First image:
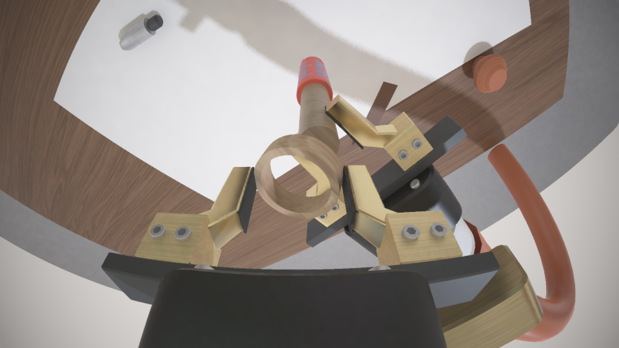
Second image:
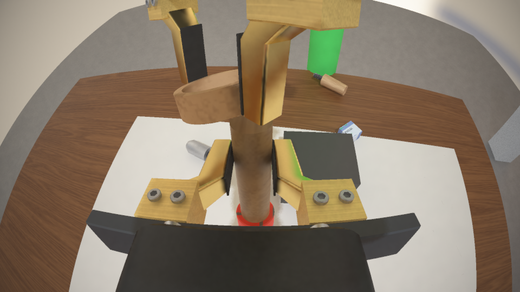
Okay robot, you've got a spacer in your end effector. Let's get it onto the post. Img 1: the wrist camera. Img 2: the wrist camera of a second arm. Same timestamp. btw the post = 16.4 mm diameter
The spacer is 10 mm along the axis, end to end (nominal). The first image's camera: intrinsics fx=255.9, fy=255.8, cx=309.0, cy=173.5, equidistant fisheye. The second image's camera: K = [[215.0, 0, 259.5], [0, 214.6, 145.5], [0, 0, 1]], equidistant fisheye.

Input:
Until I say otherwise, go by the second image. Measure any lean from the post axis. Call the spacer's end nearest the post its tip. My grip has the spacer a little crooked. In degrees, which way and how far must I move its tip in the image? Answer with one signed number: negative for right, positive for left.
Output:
9°

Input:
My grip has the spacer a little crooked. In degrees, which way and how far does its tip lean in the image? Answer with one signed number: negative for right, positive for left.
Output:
-9°

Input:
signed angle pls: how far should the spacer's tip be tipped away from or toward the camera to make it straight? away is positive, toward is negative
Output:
+11°

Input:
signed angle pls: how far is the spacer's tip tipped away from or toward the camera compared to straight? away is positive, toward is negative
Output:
-11°

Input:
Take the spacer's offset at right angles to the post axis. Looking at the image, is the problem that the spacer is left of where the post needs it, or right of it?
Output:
It's left of it.

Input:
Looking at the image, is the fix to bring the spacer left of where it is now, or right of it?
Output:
The fix is to bring it right.
